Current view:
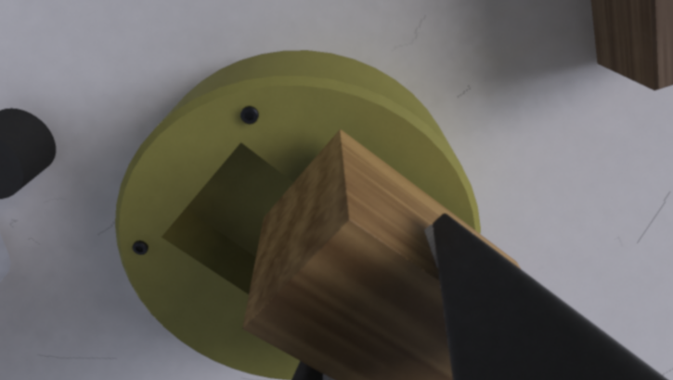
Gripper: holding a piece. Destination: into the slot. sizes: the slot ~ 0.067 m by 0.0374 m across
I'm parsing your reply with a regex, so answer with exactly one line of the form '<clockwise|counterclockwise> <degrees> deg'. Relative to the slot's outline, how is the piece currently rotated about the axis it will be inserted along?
counterclockwise 2.6 deg

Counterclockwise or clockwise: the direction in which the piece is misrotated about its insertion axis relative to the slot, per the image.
counterclockwise

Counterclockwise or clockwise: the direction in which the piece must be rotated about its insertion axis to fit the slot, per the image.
clockwise

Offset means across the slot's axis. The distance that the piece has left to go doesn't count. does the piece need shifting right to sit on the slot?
no

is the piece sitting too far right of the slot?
yes

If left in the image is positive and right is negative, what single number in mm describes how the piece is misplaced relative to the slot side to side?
-25.7 mm

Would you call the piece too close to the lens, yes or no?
Yes

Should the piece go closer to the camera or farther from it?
Farther

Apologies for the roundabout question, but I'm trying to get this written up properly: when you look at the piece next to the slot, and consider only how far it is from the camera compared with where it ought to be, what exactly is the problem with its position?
It's too close to the camera
